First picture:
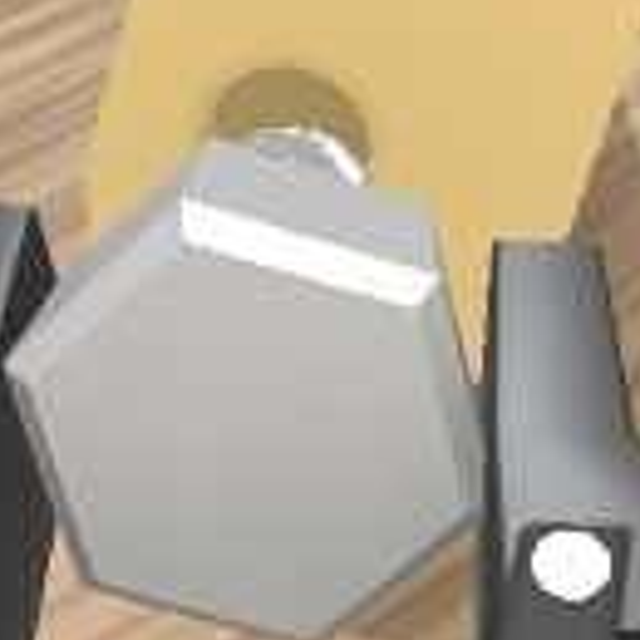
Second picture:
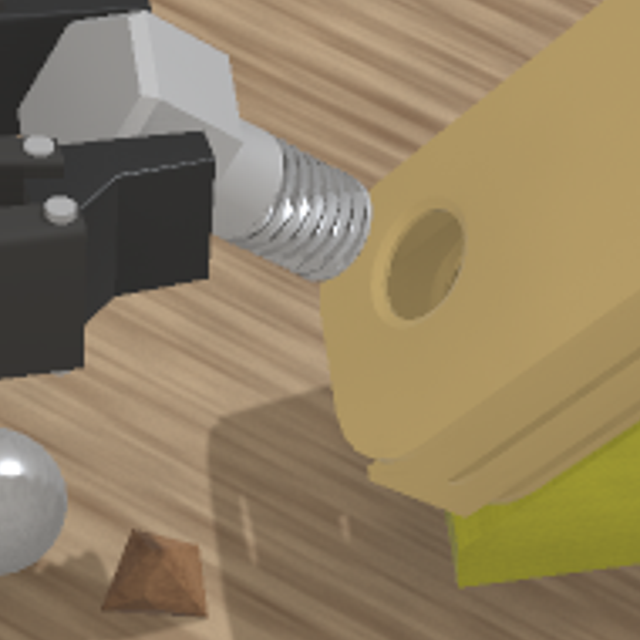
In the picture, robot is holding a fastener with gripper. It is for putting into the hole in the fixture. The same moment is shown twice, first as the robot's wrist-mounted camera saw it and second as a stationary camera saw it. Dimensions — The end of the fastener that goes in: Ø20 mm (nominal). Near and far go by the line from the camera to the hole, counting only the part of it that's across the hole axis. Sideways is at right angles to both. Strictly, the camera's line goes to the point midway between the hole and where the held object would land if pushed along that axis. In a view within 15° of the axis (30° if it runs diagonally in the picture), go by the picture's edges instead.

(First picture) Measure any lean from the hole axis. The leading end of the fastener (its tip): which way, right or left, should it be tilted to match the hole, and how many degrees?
Right, 2°
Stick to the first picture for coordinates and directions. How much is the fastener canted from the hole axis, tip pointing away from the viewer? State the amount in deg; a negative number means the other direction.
3
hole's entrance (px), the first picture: (283, 154)
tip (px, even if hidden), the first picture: (290, 214)
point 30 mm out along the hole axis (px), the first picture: (250, 238)
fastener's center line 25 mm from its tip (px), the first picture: (276, 292)
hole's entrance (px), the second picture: (418, 262)
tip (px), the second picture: (334, 230)
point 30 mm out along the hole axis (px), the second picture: (294, 203)
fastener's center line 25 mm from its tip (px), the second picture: (230, 178)
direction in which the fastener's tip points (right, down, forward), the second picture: [0.64, 0.24, 0.73]
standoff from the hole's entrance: 22.1 mm
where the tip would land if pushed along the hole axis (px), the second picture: (424, 272)
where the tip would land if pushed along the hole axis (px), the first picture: (309, 155)
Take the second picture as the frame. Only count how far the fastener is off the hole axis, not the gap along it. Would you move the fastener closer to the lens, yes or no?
No
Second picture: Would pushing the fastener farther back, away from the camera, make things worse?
No
